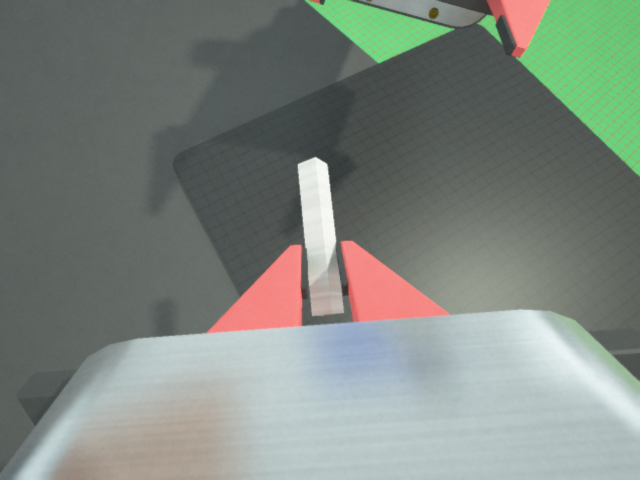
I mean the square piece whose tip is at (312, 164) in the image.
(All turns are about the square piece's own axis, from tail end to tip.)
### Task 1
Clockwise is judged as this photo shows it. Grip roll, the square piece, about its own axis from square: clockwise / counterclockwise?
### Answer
counterclockwise

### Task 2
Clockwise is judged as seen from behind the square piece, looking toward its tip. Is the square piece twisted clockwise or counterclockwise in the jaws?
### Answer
counterclockwise

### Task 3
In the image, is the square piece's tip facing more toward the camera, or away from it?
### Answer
away

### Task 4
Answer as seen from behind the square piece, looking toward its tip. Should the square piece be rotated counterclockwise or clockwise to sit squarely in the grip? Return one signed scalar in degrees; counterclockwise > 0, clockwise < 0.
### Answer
-32

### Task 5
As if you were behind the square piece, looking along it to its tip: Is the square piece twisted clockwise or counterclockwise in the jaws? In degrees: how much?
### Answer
counterclockwise, 32°
